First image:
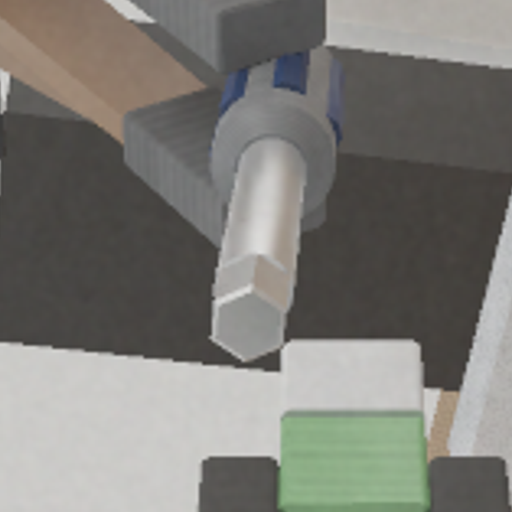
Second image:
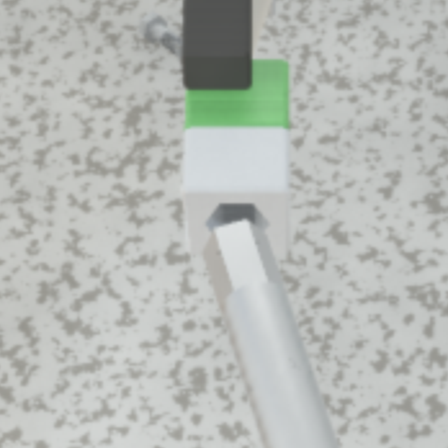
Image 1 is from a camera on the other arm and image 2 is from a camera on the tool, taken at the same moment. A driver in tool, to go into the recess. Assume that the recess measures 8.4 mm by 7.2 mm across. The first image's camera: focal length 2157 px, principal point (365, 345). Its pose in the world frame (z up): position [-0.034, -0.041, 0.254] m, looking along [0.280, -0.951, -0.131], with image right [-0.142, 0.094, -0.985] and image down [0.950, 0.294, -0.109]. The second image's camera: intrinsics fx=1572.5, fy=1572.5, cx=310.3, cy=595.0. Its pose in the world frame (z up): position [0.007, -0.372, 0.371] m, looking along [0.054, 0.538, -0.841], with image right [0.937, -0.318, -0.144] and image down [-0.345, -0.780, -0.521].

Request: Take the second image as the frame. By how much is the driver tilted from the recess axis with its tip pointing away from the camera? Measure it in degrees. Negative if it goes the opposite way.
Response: 0
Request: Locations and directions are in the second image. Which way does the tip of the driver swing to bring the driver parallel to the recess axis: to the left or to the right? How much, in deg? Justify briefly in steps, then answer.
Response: Tip at (233, 240)
20 mm back along its center line: (276, 373)
If it were straight, that would be at (231, 375)
The difference has a component of 45.7 px to the right
At about 9.0 px/mm, that's 45.7 / 9.0 = 5.1 mm
Its rear end leans asin(5.1 / 20) = 15° that way, so its tip points to the left
Final answer: Right, 15°
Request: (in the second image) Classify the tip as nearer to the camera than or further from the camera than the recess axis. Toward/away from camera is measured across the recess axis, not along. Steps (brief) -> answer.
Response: The second image: tip at (233, 240), recess at (237, 224)
The first image: tip at (248, 325), recess at (351, 399)
Let g be the gap along the axis, d the offset away from the second image's camera, and s the offset to the right in the second image
s ≈ -0.4 mm
In the second image it looks 1.9 mm out along the axis: 0.73 g + 0.69 d = 1.9
In the first image it looks -9.6 mm across the axis (right is positive): 1.0 d + 0.02 s = -9.6
Solving: g = 11.7 mm, d = -9.6 mm
Final answer: Nearer
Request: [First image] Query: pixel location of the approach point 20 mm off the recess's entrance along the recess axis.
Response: (349, 277)
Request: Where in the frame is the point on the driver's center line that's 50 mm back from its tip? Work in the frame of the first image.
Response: (270, 180)
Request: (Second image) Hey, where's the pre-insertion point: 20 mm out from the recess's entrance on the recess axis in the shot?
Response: (235, 348)
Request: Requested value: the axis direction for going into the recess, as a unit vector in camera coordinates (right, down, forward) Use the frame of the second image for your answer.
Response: [-0.01, -0.86, 0.50]
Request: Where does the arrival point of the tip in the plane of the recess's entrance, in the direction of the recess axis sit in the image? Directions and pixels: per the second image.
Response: (234, 167)
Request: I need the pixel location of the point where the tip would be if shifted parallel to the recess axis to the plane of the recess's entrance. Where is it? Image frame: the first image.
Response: (244, 399)
